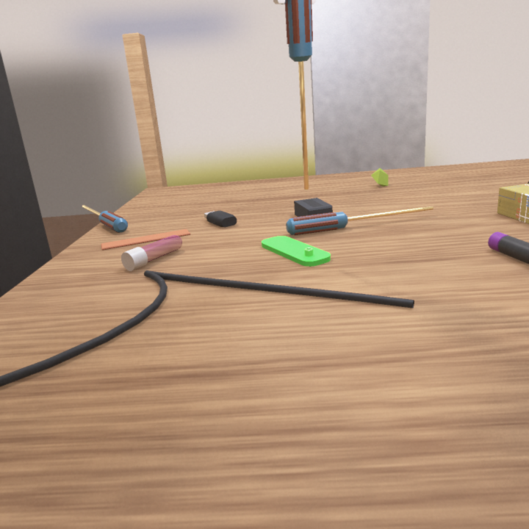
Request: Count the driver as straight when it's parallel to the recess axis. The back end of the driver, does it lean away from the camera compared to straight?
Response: No
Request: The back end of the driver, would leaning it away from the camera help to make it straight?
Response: Yes
